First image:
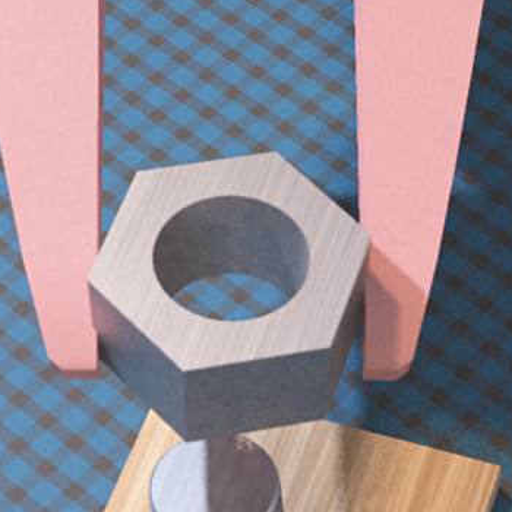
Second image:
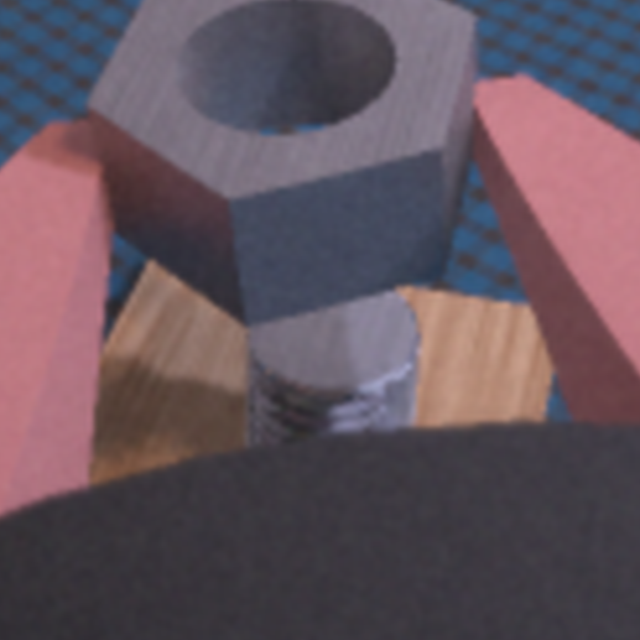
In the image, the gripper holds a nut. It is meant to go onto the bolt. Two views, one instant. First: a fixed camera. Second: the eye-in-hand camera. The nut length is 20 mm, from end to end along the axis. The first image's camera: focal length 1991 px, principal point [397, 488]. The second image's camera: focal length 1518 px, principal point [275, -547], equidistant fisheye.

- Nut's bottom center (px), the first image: [231, 334]
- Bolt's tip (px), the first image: [213, 485]
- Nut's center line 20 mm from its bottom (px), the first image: [231, 258]
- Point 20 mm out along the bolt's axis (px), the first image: [203, 423]
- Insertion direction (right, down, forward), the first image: [0.01, 0.51, 0.86]
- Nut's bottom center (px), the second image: [297, 191]
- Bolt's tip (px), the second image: [334, 328]
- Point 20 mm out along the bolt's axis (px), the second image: [338, 229]
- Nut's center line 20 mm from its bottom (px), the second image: [285, 64]
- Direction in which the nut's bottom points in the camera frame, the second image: [0.07, 0.96, 0.29]
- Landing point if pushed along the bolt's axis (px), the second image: [294, 371]
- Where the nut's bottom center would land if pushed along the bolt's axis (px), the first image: [246, 447]
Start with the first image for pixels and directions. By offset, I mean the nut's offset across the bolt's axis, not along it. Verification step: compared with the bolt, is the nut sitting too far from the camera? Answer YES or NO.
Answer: YES
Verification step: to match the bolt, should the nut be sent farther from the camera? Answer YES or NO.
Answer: NO
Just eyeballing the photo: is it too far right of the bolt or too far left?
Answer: It's too far right.
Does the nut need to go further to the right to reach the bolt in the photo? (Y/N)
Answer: N
